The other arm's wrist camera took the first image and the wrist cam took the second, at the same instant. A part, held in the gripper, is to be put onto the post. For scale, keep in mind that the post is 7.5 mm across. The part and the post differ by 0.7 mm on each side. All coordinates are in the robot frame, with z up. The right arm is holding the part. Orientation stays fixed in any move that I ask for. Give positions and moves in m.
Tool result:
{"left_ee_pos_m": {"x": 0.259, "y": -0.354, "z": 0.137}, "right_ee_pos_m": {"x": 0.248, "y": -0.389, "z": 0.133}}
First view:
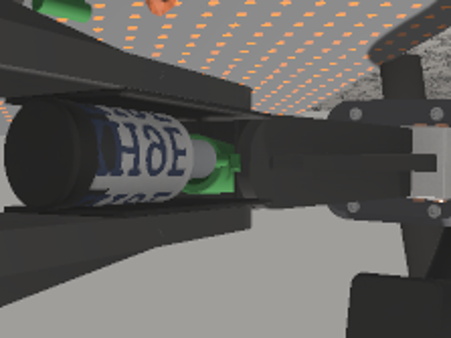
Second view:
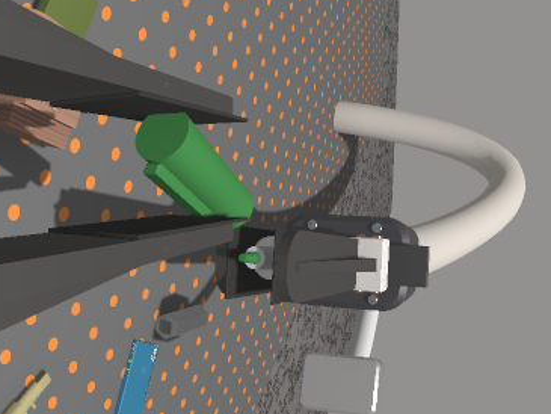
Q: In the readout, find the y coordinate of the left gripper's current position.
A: -0.354
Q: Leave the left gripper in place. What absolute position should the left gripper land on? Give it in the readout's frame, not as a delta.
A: {"x": 0.259, "y": -0.354, "z": 0.137}
